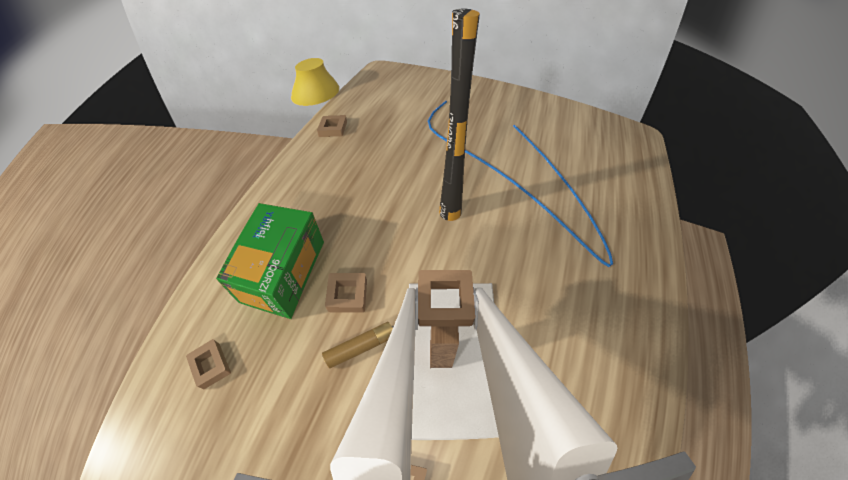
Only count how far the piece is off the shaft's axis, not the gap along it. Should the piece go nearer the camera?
Yes

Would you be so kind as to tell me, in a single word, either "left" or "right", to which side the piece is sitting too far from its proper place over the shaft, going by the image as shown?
left

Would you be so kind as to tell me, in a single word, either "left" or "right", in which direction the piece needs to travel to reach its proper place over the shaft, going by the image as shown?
right

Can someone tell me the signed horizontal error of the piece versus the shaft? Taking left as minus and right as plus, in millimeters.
-1.8 mm
